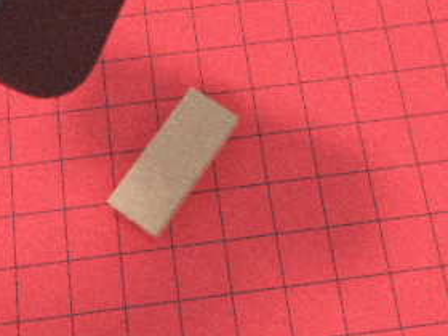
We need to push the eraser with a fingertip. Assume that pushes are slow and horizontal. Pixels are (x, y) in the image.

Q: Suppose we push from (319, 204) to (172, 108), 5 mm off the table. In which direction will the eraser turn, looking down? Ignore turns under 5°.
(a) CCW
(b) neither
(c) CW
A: a
